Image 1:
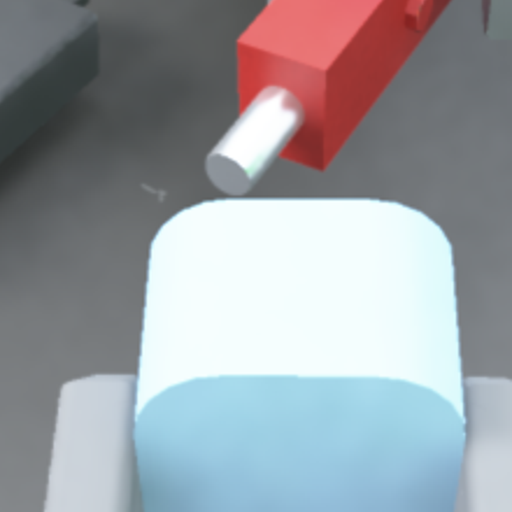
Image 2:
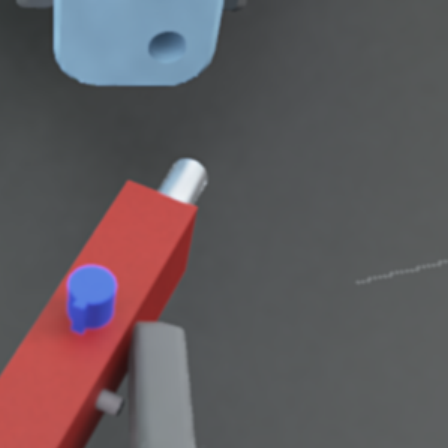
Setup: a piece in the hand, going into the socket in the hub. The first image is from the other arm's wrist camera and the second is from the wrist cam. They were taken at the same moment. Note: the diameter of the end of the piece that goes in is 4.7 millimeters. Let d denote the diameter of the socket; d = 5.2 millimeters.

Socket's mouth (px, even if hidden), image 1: (243, 332)
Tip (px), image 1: (227, 174)
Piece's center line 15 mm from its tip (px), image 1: (307, 76)
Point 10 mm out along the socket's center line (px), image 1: (247, 240)
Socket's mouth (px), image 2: (167, 47)
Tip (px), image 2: (190, 172)
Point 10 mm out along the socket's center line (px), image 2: (171, 99)
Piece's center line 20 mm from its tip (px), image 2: (121, 286)
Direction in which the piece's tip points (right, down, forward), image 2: [0.46, -0.74, 0.49]
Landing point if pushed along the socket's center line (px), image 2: (180, 62)
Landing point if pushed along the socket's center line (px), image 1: (218, 353)
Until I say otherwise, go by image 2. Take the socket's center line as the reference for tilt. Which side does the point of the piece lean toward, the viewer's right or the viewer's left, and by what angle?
The viewer's right, 27°
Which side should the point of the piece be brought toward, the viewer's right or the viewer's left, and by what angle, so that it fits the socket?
The viewer's left, 27°
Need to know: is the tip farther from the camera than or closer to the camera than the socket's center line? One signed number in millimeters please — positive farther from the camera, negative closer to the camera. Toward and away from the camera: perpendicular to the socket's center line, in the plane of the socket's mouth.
+2.8
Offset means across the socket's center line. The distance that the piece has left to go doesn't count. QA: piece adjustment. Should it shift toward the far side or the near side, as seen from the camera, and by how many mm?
Near side, 2.8 mm
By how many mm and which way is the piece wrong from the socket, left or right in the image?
1.6 mm right
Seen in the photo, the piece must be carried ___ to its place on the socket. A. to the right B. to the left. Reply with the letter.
B
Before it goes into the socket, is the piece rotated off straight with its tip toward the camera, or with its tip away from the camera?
It's rotated with its tip away from the camera.
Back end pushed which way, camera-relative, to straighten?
Away from the camera.
